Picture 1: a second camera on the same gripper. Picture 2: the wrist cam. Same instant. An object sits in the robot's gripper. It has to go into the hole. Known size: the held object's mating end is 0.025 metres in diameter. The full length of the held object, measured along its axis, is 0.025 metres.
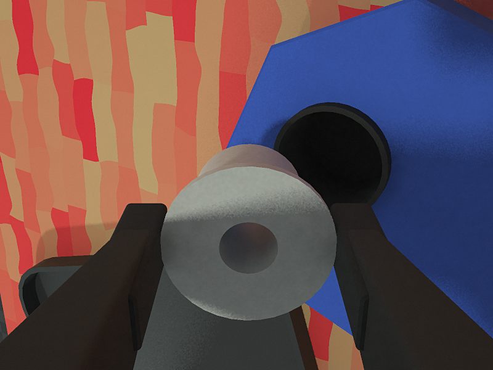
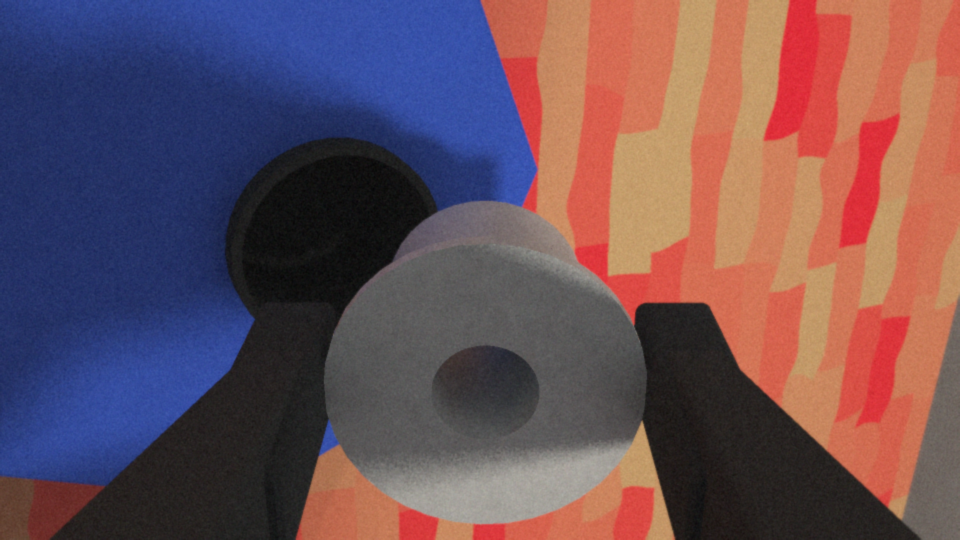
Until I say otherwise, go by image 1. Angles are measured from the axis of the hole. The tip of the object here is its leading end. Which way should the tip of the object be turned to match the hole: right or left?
Right

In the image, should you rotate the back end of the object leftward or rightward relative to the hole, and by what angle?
Leftward, 25.3°

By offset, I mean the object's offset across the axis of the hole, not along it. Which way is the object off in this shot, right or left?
It's off to the left.

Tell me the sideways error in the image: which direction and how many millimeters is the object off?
Left, 12 mm

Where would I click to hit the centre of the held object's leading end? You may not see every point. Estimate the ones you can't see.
[248, 194]

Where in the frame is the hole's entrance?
[327, 164]

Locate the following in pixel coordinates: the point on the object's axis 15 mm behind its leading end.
[248, 224]

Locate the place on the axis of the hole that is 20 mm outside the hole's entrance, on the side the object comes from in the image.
[301, 192]

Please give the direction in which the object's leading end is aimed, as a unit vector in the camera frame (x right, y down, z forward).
[0.00, -0.40, 0.92]

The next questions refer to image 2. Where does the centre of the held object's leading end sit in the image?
[485, 292]

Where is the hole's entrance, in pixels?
[341, 250]

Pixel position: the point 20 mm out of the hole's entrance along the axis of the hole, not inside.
[389, 306]

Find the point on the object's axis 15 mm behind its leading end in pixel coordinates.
[485, 349]

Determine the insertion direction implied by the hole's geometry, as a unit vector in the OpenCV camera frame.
[-0.43, -0.37, 0.82]

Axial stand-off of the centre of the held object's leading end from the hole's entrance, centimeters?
2.4 cm

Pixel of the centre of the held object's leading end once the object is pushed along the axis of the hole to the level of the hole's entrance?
[416, 229]

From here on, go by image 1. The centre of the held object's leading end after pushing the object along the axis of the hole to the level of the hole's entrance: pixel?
[286, 162]
